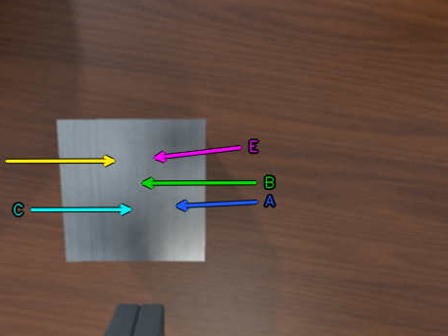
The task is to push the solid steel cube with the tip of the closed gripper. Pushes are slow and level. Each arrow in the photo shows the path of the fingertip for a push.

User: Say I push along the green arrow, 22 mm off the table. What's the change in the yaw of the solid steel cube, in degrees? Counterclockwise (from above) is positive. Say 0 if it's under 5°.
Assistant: 0
